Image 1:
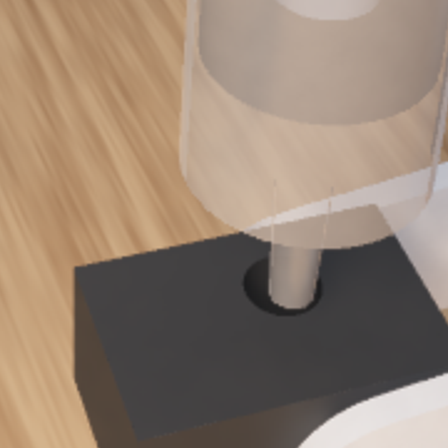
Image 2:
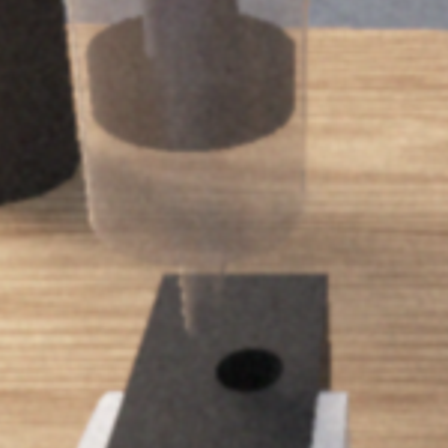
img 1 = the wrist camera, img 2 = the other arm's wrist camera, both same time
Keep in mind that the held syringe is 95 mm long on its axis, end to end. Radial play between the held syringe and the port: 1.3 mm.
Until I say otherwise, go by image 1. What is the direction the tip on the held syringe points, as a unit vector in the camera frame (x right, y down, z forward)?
[-0.02, 0.83, 0.56]

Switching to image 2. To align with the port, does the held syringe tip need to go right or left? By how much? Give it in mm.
right, 4.4 mm

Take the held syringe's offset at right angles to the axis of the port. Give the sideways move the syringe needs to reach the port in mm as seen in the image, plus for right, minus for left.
+4.4 mm

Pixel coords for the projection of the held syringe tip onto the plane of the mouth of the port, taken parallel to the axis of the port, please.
[208, 361]

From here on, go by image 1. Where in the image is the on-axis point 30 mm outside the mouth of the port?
[311, 45]

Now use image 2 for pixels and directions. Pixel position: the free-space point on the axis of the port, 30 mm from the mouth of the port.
[229, 131]

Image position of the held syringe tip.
[204, 328]

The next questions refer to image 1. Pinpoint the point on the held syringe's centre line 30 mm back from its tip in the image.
[321, 28]

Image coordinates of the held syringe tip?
[291, 292]

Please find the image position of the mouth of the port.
[282, 285]

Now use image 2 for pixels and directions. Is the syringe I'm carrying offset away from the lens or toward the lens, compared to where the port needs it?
It's offset away from the lens.

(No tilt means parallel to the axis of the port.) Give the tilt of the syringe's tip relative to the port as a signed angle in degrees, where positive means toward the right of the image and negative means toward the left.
-3°

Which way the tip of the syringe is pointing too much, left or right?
It points too much to the left.

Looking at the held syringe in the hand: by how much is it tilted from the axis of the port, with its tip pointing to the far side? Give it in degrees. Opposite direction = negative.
1

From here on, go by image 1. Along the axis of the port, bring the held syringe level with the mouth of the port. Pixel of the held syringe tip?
[287, 326]

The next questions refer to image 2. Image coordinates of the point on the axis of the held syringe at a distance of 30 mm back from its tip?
[194, 84]

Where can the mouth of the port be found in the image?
[249, 369]

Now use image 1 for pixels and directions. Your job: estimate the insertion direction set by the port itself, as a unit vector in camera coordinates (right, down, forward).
[-0.02, 0.80, 0.61]

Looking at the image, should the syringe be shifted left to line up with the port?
Yes
